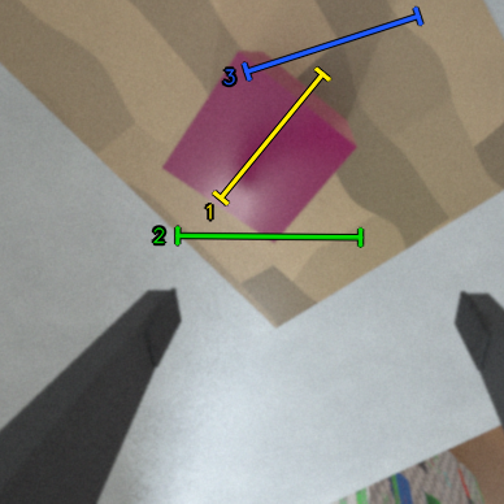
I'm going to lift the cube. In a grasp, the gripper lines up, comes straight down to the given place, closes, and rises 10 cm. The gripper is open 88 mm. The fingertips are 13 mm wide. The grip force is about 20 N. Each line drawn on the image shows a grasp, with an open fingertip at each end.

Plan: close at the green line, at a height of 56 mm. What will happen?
It slips out as the fingers close.
